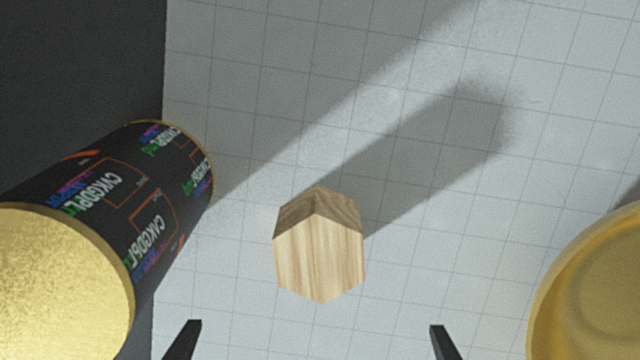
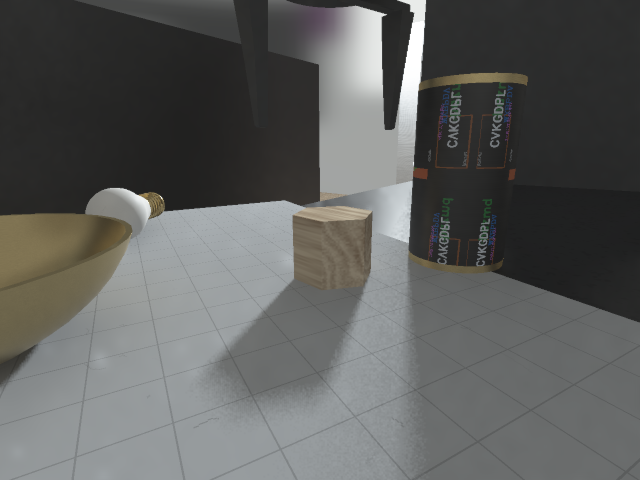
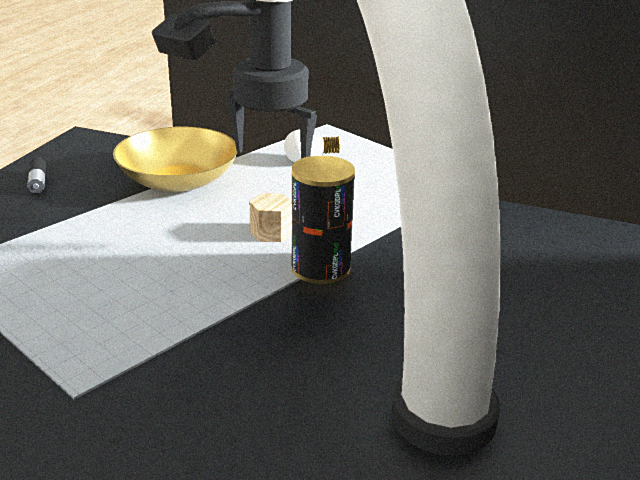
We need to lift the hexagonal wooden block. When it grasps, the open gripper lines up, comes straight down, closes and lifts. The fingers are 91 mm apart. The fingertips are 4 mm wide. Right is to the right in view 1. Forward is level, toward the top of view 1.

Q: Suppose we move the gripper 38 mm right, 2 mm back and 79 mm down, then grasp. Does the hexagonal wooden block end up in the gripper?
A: No.
